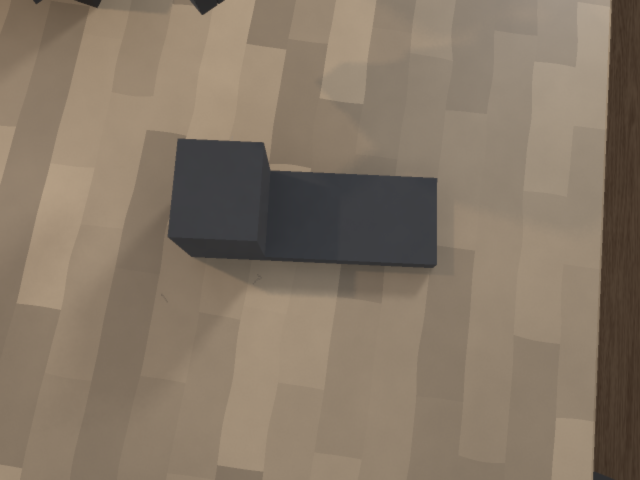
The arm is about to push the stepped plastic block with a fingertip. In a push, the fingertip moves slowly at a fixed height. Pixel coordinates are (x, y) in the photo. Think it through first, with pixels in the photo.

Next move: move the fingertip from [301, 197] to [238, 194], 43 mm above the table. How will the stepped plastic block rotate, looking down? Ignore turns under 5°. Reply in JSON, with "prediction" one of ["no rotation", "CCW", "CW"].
Center of mass: [267, 208]
Looking along the push, its line passes 1 mm right of the center of mass.
That leaves almost no lever to turn it.
Answer: {"prediction": "no rotation"}
